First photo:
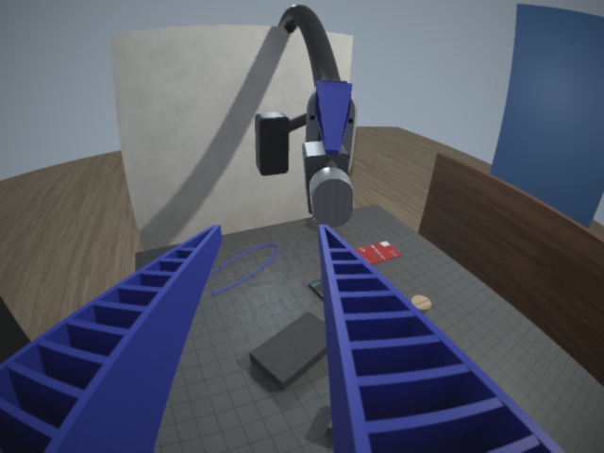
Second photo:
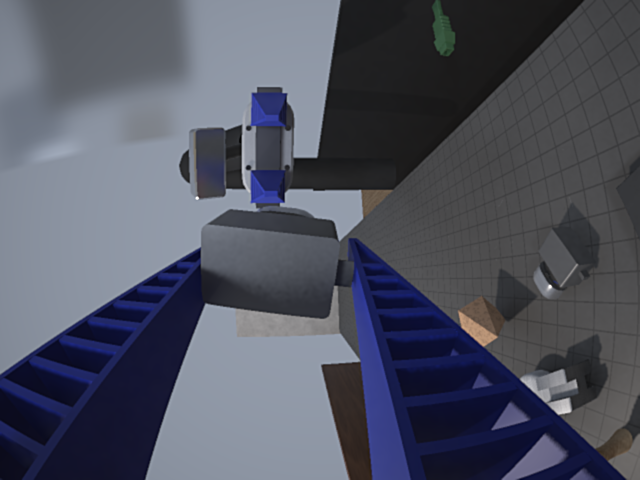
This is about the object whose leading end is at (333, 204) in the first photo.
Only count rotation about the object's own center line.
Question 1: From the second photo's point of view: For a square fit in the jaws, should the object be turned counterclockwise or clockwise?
Counterclockwise
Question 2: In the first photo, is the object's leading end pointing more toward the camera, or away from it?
Toward
